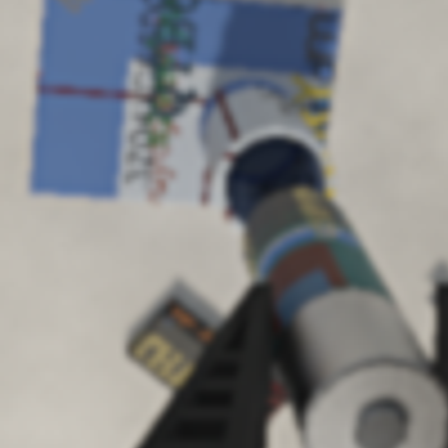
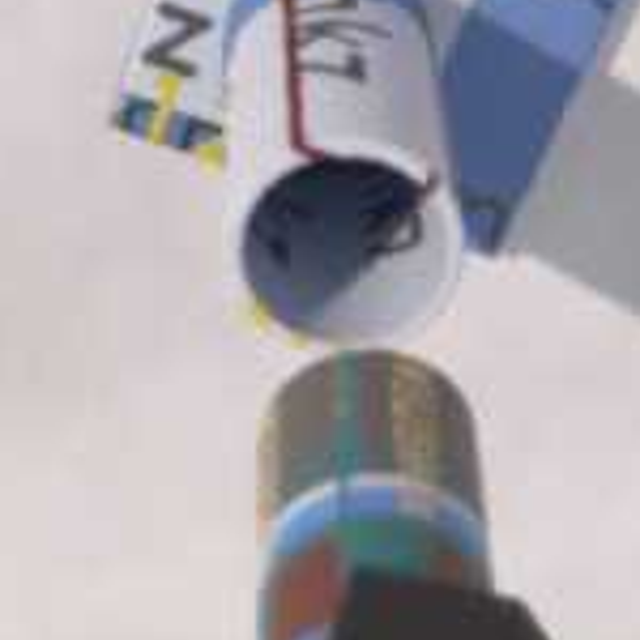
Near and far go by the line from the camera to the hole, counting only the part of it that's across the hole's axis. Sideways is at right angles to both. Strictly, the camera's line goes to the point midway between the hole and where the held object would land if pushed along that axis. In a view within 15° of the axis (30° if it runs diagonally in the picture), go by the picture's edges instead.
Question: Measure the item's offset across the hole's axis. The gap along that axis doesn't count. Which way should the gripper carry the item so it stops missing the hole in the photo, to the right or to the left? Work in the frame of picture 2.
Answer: It should carry it to the left.
